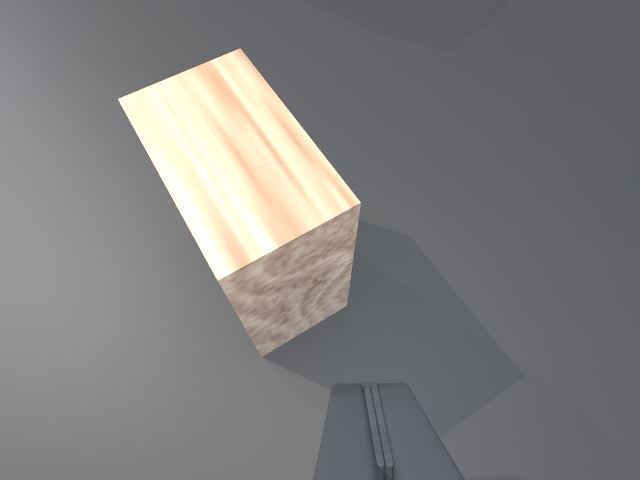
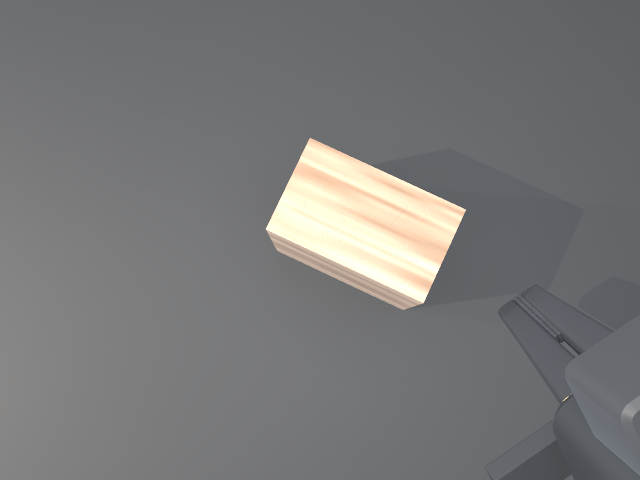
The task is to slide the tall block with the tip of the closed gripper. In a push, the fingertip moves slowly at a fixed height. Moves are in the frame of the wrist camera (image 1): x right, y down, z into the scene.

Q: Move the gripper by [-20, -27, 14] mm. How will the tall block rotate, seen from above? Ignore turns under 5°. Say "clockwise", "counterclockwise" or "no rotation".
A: no rotation
